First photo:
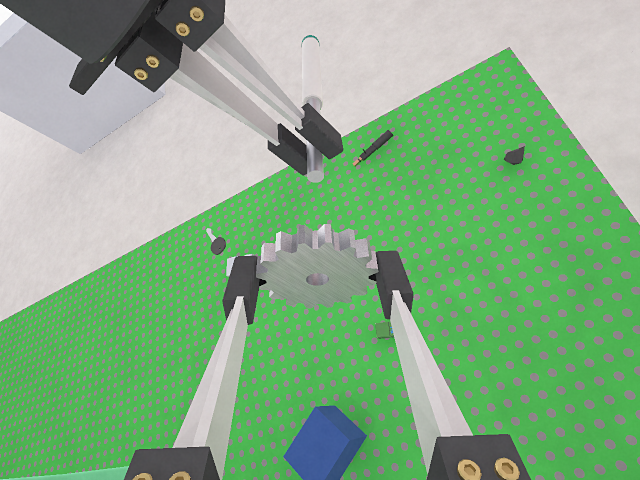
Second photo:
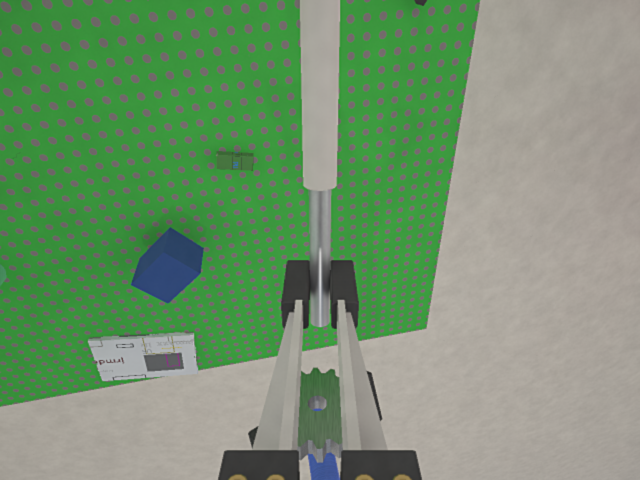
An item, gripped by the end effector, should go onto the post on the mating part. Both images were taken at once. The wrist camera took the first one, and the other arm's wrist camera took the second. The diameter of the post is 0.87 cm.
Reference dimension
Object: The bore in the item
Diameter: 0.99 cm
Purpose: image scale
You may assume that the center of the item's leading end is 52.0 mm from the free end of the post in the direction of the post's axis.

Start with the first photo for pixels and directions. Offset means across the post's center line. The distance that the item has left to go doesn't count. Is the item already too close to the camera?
No

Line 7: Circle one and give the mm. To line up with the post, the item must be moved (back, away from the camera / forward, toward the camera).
Forward, toward the camera, 1.1 mm

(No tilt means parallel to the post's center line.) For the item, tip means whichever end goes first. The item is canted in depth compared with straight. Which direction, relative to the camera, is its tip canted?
Away from the camera

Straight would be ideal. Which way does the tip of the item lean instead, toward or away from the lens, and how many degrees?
Away from the lens, 2°

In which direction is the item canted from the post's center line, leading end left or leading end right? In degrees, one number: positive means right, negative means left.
0
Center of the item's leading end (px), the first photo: (316, 262)
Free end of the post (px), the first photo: (315, 176)
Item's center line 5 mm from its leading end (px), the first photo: (317, 271)
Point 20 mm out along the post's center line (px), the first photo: (316, 205)
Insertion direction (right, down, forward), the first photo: [-0.03, -0.81, 0.59]
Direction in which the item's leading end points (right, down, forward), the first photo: [-0.03, -0.79, 0.62]
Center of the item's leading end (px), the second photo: (317, 403)
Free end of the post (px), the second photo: (320, 320)
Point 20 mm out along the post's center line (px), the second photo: (320, 355)
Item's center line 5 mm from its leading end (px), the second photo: (317, 410)
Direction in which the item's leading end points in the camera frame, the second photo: [-0.02, -0.92, -0.40]
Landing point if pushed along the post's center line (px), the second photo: (316, 320)
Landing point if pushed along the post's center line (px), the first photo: (313, 178)

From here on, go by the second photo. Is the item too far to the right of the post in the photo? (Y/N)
N

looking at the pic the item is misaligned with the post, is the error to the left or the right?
to the left
